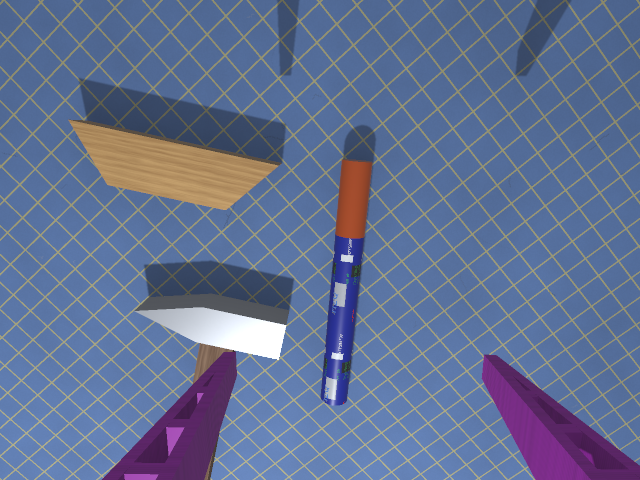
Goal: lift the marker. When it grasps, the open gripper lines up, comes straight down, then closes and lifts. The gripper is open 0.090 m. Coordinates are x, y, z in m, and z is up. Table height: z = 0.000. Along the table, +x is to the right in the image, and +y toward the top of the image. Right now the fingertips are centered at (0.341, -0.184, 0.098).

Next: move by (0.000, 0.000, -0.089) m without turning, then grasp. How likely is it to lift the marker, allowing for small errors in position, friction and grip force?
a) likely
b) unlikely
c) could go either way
c

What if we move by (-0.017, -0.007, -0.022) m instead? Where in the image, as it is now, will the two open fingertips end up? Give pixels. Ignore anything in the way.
(206, 352) and (422, 354)

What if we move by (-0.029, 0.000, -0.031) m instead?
(182, 327) and (390, 329)
